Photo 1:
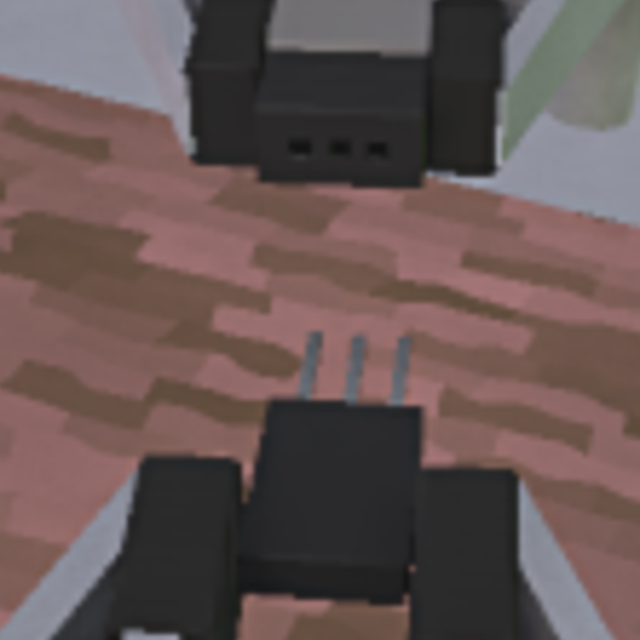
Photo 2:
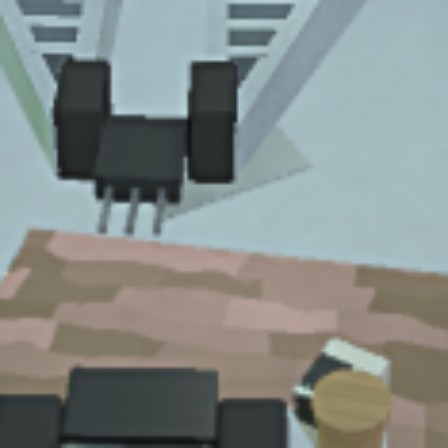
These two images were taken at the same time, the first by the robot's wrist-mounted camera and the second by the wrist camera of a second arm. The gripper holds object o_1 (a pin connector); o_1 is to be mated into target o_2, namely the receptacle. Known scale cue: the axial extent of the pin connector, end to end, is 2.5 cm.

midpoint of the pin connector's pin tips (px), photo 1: [360, 340]
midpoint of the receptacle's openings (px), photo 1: [339, 150]
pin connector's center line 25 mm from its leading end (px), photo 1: [321, 581]
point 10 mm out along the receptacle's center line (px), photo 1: [331, 215]
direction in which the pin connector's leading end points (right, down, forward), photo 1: [0.08, -0.65, 0.75]
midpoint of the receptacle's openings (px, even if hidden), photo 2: [145, 394]
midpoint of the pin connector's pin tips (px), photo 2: [129, 231]
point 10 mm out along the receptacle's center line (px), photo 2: [150, 332]
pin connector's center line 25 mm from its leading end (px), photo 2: [148, 128]
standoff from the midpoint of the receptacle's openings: 28 mm
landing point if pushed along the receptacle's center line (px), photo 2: [112, 386]
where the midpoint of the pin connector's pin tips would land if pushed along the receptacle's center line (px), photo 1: [378, 142]

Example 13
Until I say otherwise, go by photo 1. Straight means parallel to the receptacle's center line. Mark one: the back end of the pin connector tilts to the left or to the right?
left

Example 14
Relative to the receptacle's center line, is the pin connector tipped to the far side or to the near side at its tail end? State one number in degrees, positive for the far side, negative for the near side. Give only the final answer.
1

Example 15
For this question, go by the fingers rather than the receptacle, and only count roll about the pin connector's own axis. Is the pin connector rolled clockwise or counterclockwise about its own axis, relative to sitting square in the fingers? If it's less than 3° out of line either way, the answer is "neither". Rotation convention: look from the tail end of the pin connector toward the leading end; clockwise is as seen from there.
neither

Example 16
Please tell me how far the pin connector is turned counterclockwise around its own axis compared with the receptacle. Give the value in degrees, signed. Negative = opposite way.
0

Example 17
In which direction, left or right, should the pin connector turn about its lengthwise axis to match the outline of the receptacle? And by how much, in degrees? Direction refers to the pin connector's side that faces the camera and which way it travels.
0°

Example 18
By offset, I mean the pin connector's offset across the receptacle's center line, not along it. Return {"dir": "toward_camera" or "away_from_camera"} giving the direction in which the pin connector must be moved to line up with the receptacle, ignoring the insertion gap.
{"dir": "away_from_camera"}
